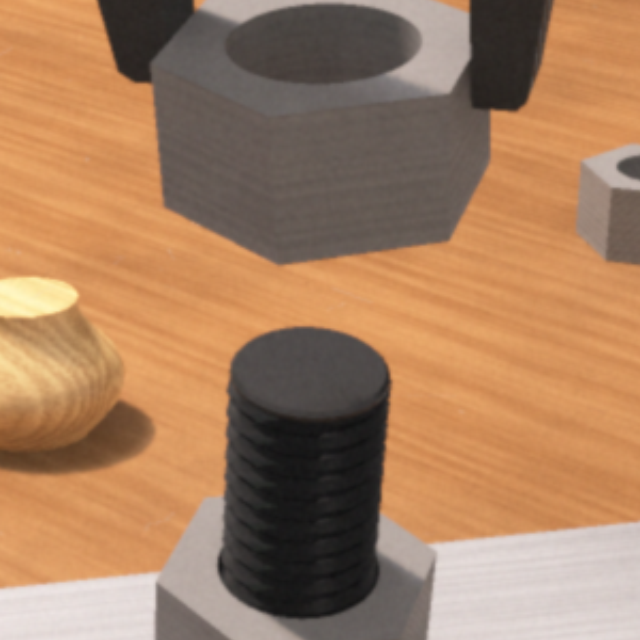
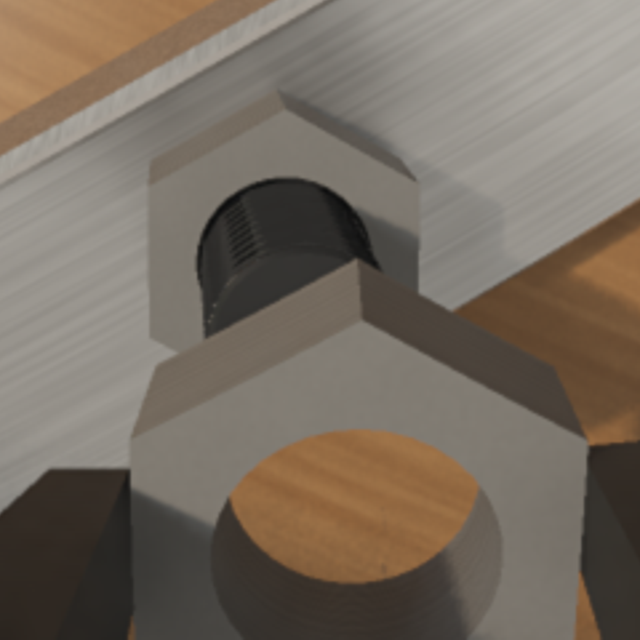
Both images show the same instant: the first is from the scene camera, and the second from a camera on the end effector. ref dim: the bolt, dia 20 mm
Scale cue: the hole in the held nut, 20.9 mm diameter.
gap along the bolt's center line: 26.4 mm
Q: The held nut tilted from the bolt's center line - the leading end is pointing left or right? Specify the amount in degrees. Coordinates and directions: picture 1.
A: right, 5°
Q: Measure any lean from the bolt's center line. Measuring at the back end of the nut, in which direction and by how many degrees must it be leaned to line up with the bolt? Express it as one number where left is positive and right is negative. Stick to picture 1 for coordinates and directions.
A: -5°
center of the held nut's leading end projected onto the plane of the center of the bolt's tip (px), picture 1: [317, 384]
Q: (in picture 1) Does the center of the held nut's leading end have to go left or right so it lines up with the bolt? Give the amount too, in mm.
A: left, 0.9 mm
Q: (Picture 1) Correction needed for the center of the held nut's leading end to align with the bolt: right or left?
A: left
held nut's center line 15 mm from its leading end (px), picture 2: [356, 549]
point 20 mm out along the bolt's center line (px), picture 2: [325, 412]
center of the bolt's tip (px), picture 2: [305, 341]
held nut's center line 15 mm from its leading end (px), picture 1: [324, 59]
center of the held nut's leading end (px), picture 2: [353, 472]
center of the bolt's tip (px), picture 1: [310, 367]
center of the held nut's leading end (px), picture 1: [329, 186]
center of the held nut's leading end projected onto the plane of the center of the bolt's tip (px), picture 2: [323, 370]
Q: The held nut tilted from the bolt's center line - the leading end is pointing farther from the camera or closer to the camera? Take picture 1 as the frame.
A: closer
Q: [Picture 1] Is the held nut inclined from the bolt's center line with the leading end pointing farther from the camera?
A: no
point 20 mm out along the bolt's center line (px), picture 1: [319, 221]
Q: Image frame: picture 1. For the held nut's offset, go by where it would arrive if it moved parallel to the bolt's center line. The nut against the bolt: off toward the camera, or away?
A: toward the camera
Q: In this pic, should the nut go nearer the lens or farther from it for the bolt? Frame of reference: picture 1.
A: Farther
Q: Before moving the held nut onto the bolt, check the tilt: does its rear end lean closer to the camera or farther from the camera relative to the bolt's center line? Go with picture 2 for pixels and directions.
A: closer
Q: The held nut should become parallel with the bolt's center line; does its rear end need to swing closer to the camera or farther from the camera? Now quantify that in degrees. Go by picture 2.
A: farther, 2°
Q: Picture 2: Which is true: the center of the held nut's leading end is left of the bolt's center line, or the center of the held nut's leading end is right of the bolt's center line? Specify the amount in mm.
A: right, 0.9 mm
